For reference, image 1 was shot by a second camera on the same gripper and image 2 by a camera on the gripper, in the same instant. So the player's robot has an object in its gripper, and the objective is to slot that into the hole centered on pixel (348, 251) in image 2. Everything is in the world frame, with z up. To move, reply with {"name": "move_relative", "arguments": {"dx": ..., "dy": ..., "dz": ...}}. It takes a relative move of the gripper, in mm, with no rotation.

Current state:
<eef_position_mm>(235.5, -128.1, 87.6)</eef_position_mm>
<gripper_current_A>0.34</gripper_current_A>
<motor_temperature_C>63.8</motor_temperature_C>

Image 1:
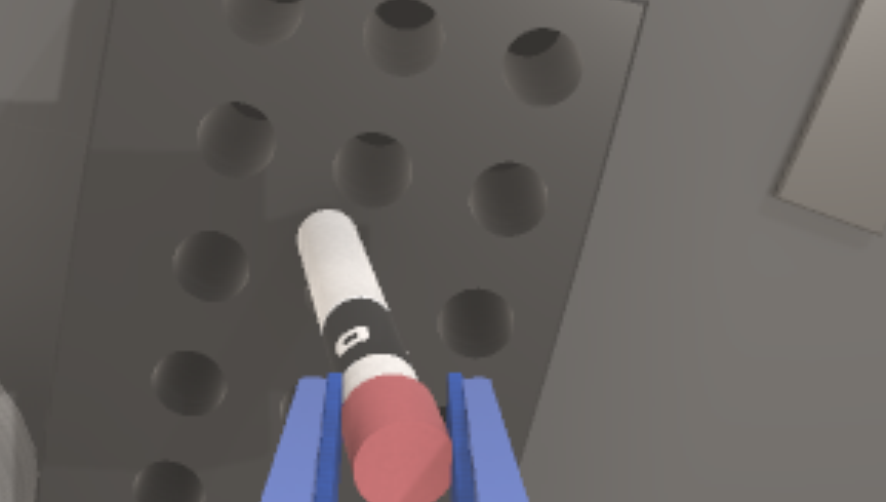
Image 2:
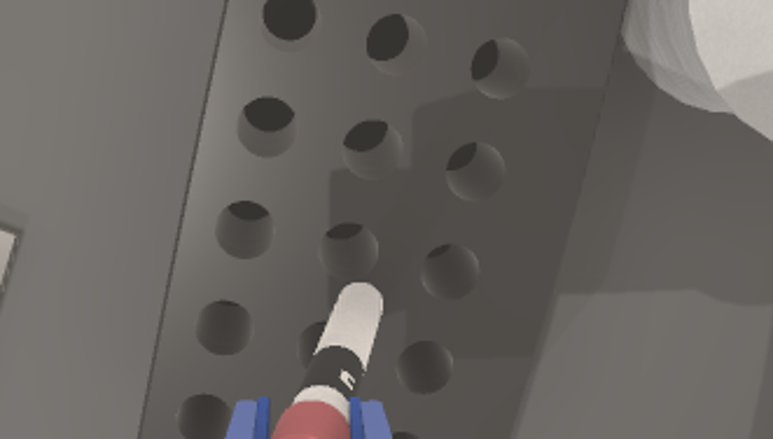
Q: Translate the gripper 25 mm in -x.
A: {"name": "move_relative", "arguments": {"dx": -25.0, "dy": 0.0, "dz": 0.0}}
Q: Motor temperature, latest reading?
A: 63.8 C
